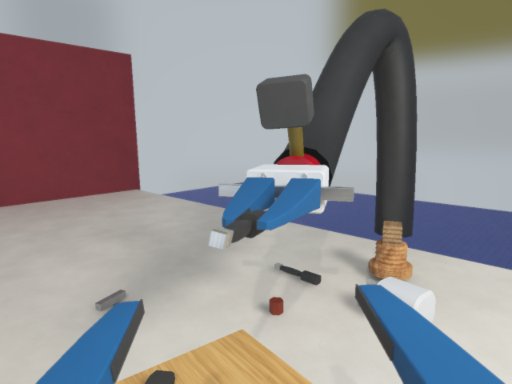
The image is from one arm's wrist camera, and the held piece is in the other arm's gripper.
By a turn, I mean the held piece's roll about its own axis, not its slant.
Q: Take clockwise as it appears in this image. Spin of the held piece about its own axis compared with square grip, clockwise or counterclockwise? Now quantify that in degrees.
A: Clockwise, 11°
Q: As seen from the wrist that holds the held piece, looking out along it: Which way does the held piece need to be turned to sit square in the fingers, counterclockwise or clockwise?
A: Clockwise
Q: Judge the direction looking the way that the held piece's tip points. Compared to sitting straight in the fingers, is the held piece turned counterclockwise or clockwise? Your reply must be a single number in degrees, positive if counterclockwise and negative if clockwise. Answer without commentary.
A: 11
